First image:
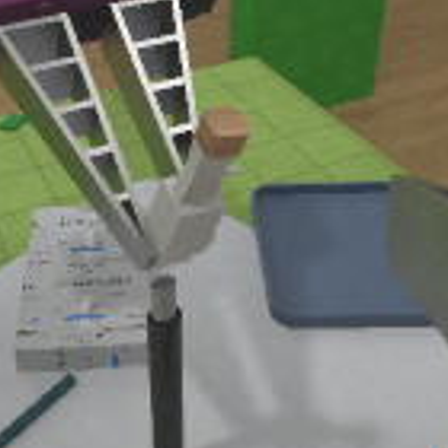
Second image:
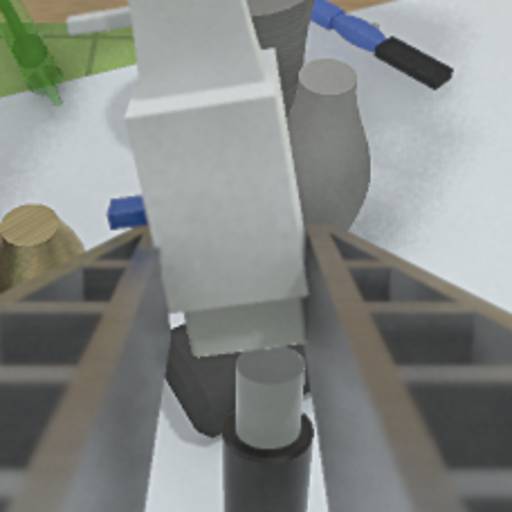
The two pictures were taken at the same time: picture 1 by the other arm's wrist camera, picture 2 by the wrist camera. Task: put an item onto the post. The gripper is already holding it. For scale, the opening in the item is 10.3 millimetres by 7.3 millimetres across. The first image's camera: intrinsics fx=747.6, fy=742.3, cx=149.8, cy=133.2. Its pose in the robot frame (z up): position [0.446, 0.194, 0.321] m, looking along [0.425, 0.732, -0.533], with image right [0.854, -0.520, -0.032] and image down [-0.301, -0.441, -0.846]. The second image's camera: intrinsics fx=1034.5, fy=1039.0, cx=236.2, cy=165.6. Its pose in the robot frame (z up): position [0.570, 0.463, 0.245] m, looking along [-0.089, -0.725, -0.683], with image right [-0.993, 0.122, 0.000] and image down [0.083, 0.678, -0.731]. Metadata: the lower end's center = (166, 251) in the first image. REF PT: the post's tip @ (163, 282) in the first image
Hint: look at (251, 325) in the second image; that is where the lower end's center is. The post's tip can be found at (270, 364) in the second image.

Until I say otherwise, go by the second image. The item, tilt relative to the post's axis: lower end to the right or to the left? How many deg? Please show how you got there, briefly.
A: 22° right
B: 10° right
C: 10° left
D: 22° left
Lower end at (251, 325)
30 mm back along its center line: (211, 122)
If it were straight, that would be at (253, 162)
The difference has a component of 45.5 px to the left
At about 8.35 px/mm, that's 45.5 / 8.35 = 5.4 mm
Its top leans asin(5.4 / 30) = 10° that way, so its lower end points to the right
=> B

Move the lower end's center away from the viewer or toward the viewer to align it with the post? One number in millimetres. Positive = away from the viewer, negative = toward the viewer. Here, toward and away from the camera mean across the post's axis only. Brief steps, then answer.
The second image: lower end at (251, 325), post at (270, 364)
The first image: lower end at (166, 251), post at (163, 282)
Let g be the gap along the axis, d the offset away from the second image's camera, and s the offset to the right in the second image
s ≈ -2.9 mm
In the second image it looks 5.1 mm out along the axis: 0.59 g + 0.81 d + 0.01 s = 5.1
In the first image it looks 11.3 mm out along the axis: 0.72 g - 0.64 d - 0.25 s = 11.3
Solving: g = 12.3 mm, d = -2.7 mm
=> 2.7

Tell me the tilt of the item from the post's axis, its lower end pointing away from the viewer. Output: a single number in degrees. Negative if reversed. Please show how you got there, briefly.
If it were straight, the item would be seen about 38° from end-on
It's seen about 57° from end-on
Its top leans 57 - 38 = 19° away from the viewer, so its lower end points toward the viewer
=> -19

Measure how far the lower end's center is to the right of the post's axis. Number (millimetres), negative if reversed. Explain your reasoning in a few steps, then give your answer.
Lower end at (251, 325), post at (270, 364)
Gap along the axis ≈ 12.2 mm
Pushed straight on, it lands at (250, 378)
Its miss has a component of 19.8 px to the left
Scale that way ≈ 6.92 px/mm
Offset = 19.8 / 6.92 = 2.9 mm
=> -2.9
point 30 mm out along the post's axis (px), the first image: (161, 221)
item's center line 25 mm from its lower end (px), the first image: (185, 211)
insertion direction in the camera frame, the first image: [0.03, 0.85, 0.53]
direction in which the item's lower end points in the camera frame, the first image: [-0.25, 0.68, 0.68]
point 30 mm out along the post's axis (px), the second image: (275, 220)
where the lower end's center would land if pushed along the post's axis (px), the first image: (167, 275)

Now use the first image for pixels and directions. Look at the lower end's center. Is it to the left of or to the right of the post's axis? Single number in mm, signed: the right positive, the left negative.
1.7

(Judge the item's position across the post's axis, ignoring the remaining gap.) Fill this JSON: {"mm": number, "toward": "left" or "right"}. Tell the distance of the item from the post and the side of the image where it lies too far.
{"mm": 1.7, "toward": "right"}

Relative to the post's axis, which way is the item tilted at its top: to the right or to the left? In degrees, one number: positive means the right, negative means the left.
16
